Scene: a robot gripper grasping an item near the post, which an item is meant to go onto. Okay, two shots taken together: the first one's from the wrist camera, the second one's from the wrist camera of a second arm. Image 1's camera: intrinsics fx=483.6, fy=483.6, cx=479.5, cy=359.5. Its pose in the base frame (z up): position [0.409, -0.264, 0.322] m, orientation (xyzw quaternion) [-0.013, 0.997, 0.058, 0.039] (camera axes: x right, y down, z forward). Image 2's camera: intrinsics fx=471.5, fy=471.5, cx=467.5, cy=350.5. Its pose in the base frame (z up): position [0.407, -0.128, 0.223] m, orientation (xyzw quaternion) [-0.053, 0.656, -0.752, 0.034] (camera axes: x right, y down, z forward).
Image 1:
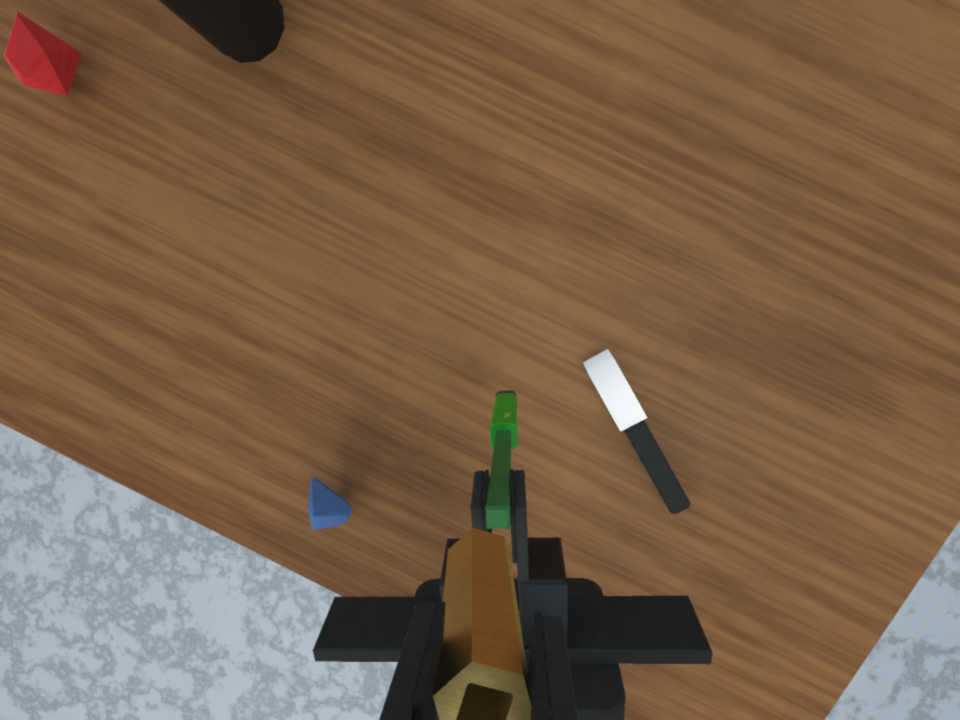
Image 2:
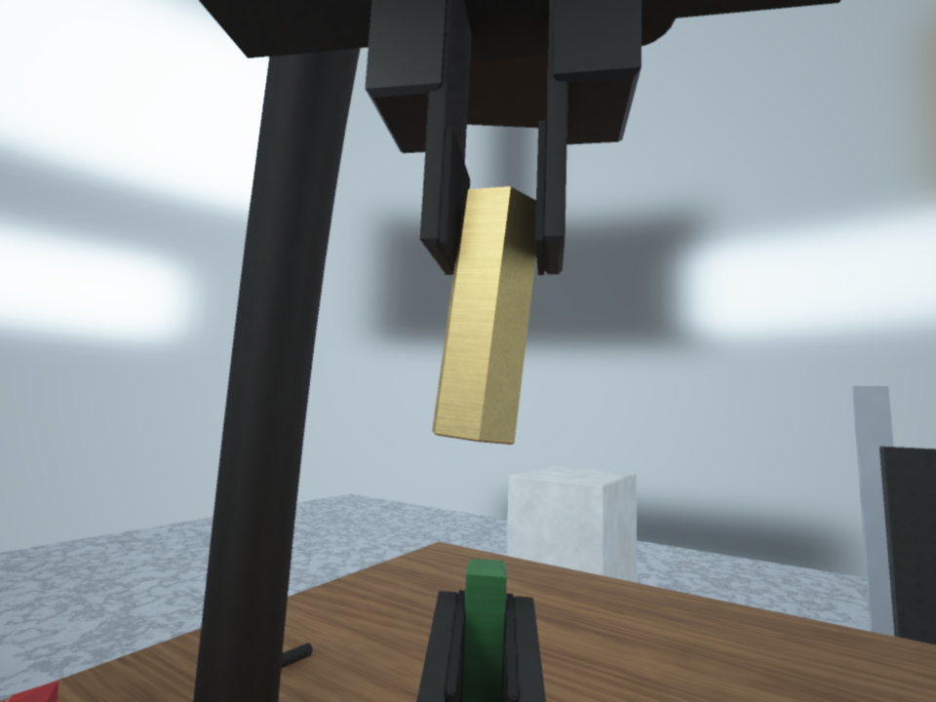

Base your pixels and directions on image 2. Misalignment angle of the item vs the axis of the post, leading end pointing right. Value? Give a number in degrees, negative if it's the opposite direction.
-5
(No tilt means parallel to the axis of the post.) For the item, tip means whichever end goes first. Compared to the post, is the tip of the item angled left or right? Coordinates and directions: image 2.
Left.
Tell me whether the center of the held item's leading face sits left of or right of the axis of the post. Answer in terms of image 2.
Left
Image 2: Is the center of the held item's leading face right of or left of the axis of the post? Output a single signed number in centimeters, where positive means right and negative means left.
-0.34
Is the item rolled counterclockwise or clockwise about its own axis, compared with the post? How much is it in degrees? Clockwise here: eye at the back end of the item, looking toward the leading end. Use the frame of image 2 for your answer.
Clockwise, 19°
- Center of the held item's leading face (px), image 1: (480, 557)
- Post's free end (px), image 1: (497, 518)
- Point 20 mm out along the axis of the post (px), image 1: (495, 557)
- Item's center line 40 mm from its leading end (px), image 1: (484, 702)
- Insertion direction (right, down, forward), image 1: [0.07, -0.11, 0.99]
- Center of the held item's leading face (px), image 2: (471, 438)
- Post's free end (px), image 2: (486, 563)
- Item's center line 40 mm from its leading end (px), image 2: (500, 212)
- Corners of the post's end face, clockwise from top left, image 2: (471, 558), (502, 560), (503, 570), (469, 568)
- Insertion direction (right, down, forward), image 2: [-0.05, 0.99, -0.13]
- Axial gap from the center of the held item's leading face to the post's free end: 1.97 cm
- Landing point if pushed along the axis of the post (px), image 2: (465, 562)
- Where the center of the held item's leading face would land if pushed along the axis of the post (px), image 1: (485, 519)
